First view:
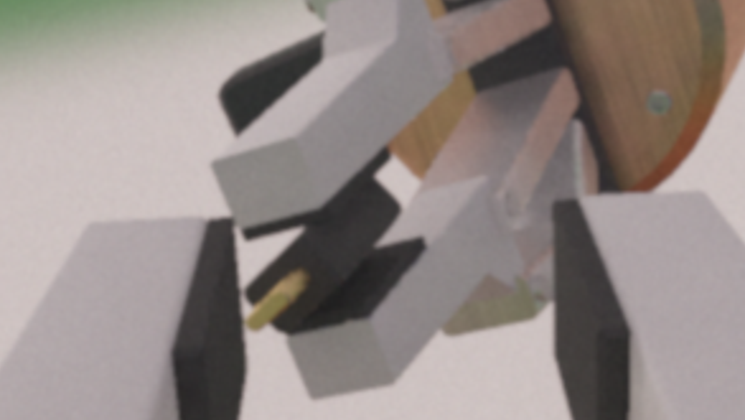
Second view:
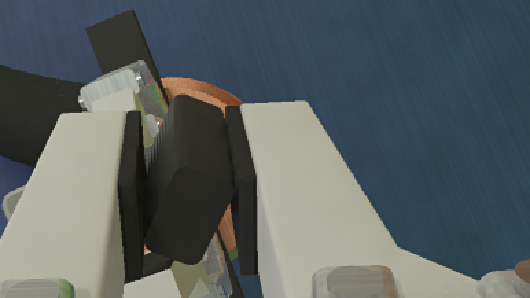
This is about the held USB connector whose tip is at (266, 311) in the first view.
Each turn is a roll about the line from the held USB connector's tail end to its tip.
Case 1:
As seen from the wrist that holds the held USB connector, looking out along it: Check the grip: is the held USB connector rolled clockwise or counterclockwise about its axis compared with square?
clockwise
